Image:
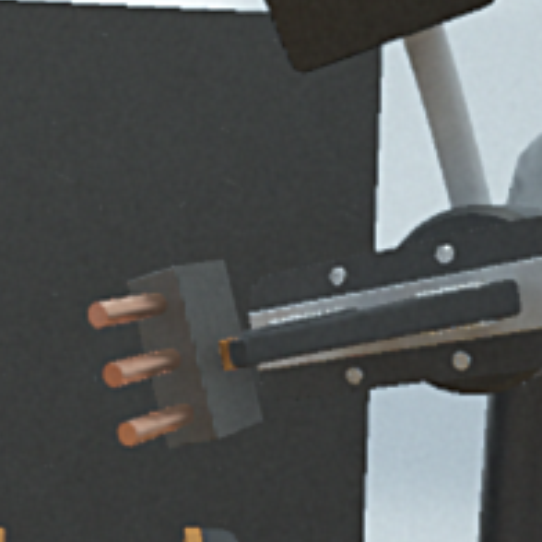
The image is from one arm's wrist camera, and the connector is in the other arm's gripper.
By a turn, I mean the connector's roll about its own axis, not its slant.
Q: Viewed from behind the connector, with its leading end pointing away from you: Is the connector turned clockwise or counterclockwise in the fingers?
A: Clockwise

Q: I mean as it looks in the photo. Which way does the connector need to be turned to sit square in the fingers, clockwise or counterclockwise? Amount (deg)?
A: Clockwise, 4°

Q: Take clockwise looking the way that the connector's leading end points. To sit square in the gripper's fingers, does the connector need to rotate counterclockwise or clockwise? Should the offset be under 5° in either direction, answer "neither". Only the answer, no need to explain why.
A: neither
